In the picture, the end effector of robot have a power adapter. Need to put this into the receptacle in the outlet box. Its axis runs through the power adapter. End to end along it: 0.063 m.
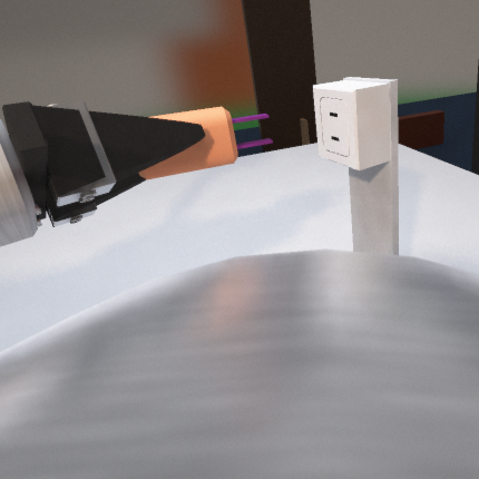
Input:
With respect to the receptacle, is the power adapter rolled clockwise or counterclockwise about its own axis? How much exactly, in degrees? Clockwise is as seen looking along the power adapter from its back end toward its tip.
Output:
counterclockwise, 3 deg
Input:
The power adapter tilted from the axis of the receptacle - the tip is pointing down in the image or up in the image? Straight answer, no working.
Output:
down
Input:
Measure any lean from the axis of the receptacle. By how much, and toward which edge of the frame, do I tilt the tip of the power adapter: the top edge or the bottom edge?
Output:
3° toward the top edge
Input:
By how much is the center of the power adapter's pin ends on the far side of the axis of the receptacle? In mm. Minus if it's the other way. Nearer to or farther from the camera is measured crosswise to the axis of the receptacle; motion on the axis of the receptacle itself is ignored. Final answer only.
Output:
12
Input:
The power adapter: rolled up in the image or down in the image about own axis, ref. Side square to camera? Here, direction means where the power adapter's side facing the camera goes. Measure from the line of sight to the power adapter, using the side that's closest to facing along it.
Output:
down
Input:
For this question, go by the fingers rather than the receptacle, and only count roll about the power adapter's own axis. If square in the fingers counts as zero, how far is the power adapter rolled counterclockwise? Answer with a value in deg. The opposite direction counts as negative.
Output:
-24
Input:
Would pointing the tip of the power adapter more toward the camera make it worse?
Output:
Yes
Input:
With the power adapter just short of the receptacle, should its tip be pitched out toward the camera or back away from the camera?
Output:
Back away from the camera
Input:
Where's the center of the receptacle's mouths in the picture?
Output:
[334, 126]
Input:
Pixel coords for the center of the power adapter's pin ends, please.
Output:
[269, 128]
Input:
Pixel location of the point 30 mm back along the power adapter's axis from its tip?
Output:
[208, 138]
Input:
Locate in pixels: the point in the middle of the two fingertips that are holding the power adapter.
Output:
[190, 144]
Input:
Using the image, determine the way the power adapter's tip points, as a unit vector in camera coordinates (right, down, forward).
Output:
[0.93, -0.21, 0.31]
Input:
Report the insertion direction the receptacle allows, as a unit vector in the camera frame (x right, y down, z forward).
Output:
[0.81, -0.27, 0.52]
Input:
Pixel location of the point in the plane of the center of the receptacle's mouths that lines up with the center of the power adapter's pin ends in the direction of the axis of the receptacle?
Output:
[319, 117]
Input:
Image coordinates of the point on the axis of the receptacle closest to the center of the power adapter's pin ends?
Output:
[283, 139]
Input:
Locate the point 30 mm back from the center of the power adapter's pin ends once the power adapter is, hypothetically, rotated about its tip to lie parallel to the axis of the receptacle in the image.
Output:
[212, 140]
